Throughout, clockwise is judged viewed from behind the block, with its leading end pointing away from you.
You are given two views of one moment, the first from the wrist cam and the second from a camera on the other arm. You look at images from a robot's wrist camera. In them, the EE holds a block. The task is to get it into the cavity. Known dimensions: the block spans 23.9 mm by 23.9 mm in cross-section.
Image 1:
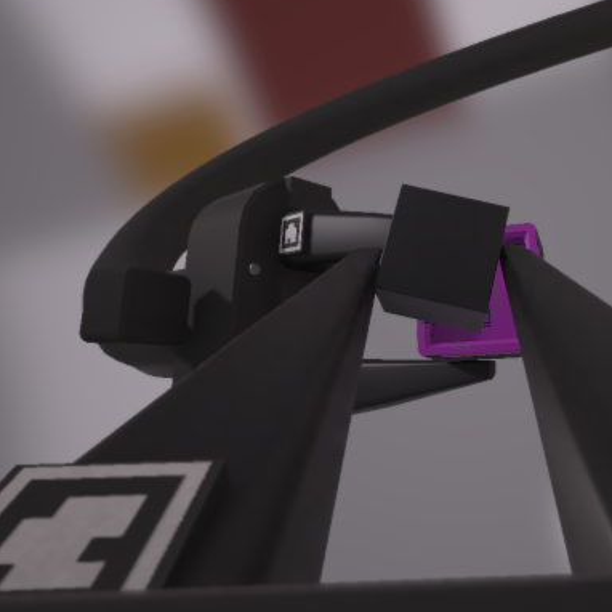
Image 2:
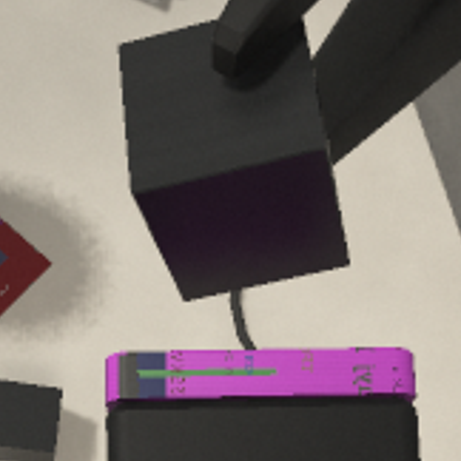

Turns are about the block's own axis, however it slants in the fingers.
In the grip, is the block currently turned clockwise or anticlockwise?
Clockwise
